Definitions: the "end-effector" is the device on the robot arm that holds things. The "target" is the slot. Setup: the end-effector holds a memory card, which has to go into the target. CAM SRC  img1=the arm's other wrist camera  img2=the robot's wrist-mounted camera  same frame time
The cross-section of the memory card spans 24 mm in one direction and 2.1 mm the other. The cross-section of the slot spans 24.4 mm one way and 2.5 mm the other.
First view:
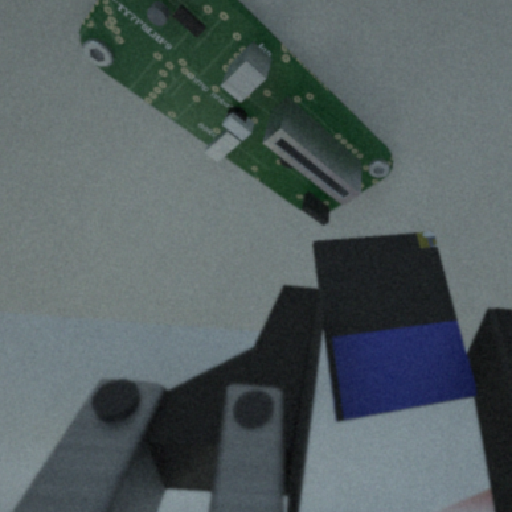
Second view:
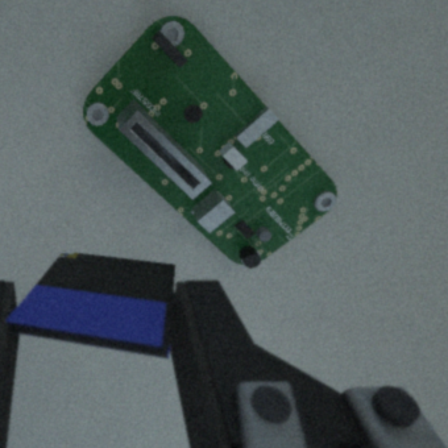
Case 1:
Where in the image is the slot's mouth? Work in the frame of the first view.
[314, 170]
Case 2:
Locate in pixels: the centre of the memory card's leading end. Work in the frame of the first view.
[374, 237]
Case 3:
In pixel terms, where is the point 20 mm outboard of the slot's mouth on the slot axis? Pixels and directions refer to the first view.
[307, 228]
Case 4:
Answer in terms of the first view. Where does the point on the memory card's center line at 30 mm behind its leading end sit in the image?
[406, 396]
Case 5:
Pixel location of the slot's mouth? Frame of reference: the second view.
[166, 157]
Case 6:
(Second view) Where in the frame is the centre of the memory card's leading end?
[117, 261]
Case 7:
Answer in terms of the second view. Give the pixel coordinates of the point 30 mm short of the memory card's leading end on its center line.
[87, 332]
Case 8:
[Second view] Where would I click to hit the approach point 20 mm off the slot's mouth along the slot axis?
[179, 186]
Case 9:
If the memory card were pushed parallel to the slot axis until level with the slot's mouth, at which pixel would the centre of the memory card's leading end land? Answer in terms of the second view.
[112, 200]
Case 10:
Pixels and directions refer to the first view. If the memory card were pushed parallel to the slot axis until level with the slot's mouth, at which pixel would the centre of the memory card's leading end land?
[373, 137]
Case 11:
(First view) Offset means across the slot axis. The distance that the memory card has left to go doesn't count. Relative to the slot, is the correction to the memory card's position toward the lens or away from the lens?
Away from the lens
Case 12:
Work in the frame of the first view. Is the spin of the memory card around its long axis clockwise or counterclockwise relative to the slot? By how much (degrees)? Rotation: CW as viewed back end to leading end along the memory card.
counterclockwise, 42 deg
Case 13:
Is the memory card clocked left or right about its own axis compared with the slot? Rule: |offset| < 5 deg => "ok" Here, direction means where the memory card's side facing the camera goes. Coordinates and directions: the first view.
left
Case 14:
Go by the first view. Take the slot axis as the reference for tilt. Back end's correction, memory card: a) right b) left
b
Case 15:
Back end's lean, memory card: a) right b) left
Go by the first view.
a
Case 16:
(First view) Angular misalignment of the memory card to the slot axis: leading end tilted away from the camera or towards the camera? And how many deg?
towards, 12 deg
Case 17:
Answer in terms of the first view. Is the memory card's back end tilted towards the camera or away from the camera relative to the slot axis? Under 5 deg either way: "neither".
away
